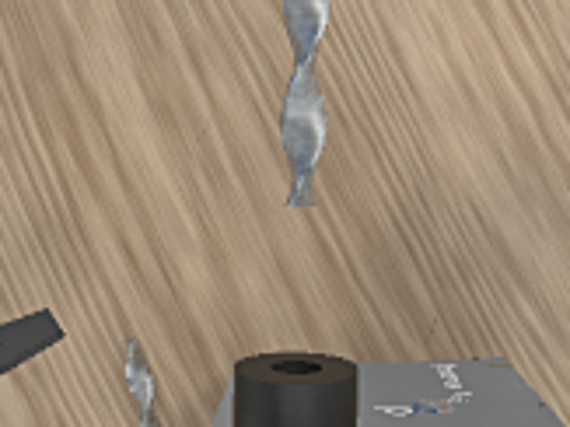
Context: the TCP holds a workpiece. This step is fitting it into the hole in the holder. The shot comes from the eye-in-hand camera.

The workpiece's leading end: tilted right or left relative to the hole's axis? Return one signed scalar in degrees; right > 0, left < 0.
0
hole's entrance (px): (296,367)
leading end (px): (301,205)
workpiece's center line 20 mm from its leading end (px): (304,75)
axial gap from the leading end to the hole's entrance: 25.6 mm
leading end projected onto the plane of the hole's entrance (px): (297,367)
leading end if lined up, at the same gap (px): (299,205)
